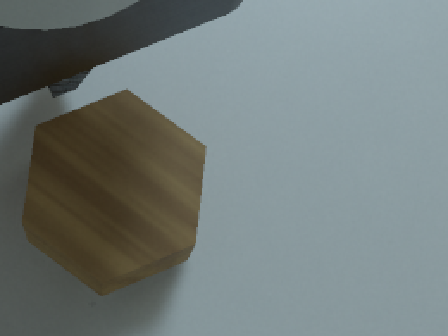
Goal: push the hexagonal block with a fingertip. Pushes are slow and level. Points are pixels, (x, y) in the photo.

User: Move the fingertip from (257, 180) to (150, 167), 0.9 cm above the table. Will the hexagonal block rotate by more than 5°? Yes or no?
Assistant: Yes
